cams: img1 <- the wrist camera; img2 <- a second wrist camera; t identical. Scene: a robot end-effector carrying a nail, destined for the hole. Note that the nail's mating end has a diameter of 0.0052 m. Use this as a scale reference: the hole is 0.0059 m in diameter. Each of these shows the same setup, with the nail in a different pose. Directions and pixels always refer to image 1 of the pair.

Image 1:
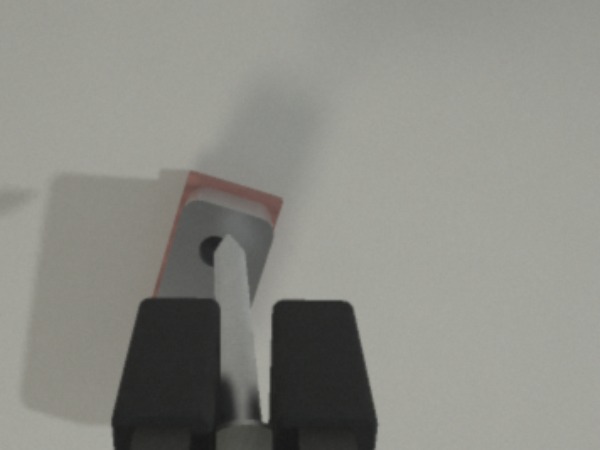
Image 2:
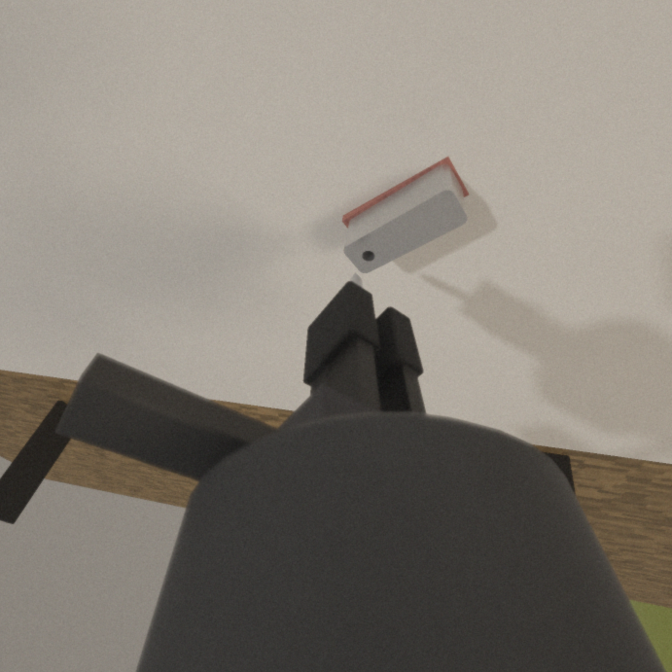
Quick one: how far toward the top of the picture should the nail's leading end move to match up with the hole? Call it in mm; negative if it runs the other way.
-4.7
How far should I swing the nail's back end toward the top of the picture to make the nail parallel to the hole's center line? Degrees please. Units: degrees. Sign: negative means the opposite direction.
+16.6
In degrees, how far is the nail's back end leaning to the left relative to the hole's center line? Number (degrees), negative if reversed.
-2.4
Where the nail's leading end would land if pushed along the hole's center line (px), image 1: x=229, y=226
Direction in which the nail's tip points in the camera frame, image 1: [-0.07, -0.60, 0.80]

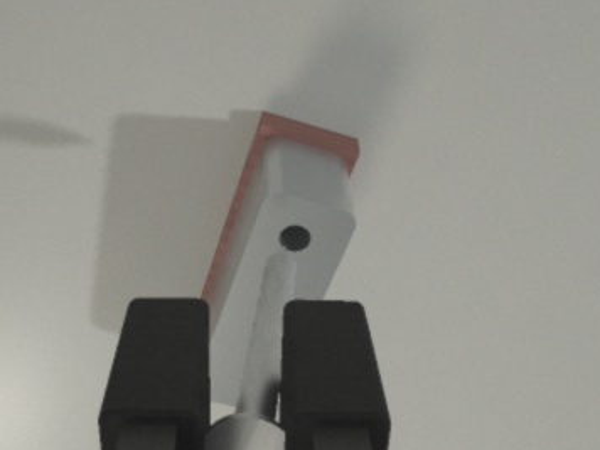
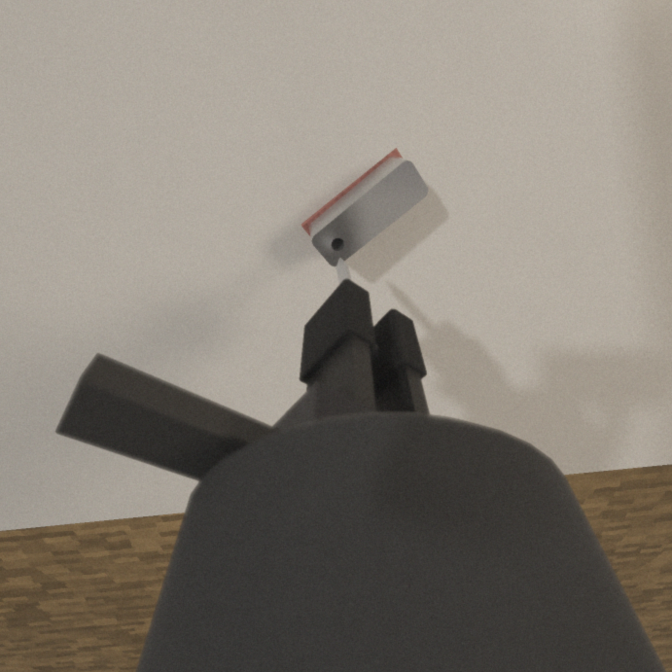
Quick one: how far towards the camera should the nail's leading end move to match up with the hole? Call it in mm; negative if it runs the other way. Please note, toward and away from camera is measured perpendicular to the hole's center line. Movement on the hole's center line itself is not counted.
-3.2
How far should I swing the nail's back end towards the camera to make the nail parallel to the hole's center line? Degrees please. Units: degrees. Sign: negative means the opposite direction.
-10.2
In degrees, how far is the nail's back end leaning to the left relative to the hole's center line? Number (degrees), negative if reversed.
+4.8
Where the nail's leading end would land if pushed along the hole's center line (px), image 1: x=282, y=224
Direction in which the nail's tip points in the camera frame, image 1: [0.08, -0.55, 0.83]

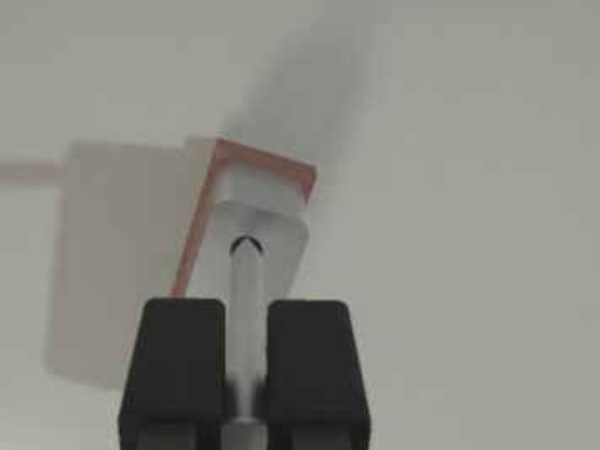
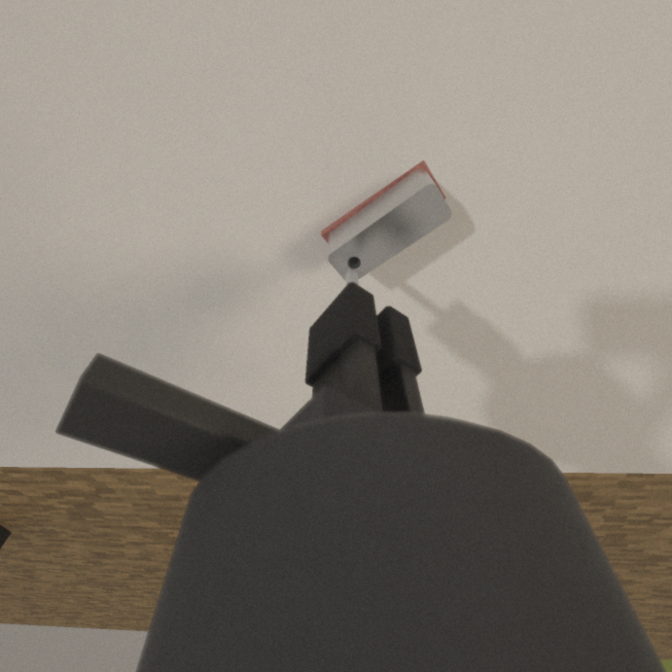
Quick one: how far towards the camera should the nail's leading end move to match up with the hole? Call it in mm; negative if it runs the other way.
-2.7
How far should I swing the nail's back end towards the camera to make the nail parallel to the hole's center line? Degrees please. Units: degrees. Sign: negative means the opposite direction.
+2.4
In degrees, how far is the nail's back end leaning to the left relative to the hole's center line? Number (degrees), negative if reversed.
-0.1
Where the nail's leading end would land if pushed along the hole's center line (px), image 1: x=246, y=237
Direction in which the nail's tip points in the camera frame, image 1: [-0.02, -0.58, 0.81]

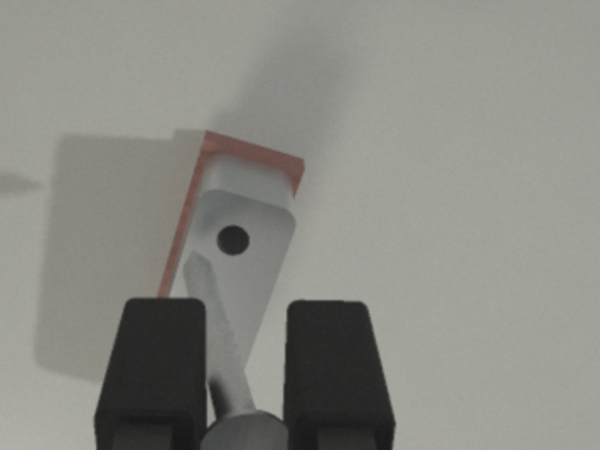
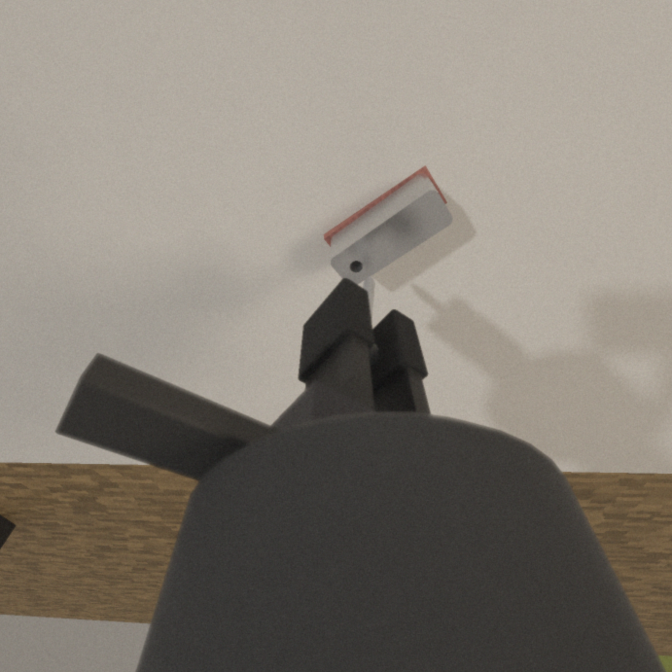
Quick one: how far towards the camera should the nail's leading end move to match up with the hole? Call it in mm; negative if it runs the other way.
+1.7
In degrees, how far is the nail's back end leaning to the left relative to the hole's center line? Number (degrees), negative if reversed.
-9.3
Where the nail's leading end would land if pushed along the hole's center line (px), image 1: x=194, y=245
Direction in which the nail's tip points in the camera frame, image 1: [-0.18, -0.54, 0.82]

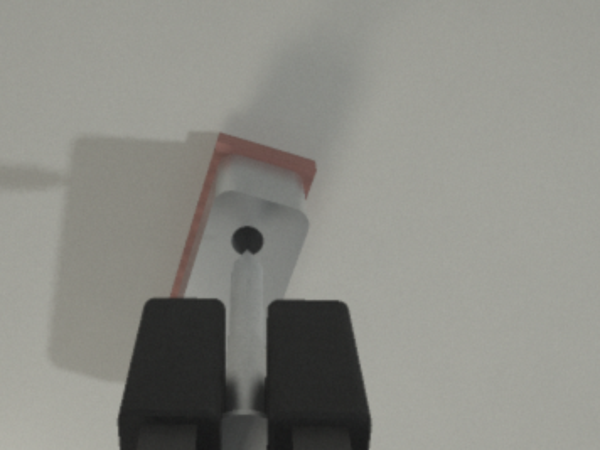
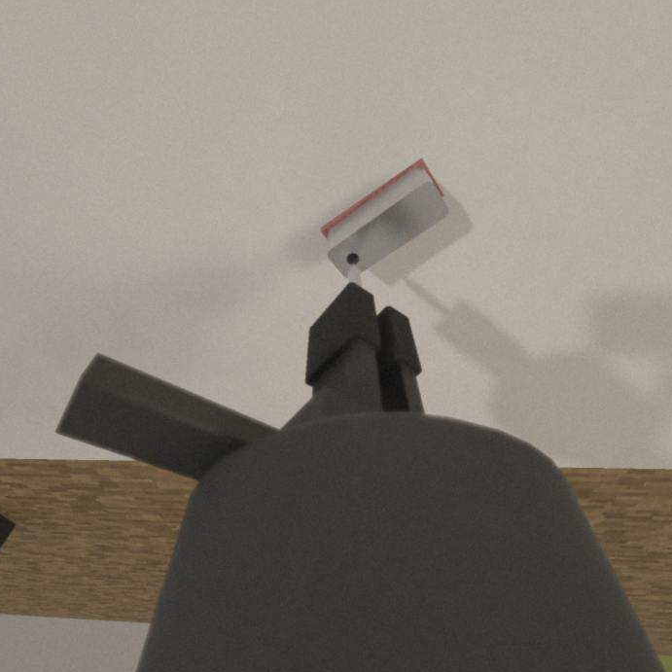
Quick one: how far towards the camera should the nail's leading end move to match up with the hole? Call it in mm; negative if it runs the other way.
0.0
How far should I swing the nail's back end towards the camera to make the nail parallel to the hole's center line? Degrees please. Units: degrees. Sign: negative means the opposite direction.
0.0
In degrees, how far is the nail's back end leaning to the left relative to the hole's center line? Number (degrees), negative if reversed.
0.0
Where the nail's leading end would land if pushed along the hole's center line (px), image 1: x=247, y=241
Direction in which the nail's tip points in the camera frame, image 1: [-0.02, -0.54, 0.84]
